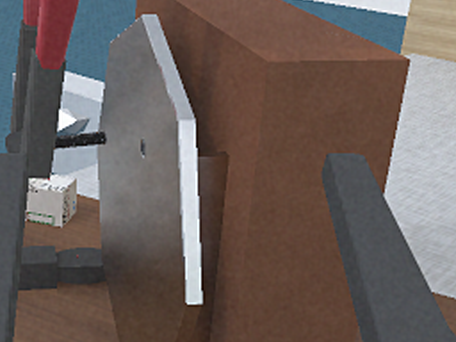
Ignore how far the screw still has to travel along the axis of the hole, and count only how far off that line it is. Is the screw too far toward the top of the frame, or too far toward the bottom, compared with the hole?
Too far toward the top
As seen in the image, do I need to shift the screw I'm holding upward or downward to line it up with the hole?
downward
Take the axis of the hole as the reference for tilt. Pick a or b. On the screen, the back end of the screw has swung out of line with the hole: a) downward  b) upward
a
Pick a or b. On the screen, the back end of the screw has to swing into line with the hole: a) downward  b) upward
b
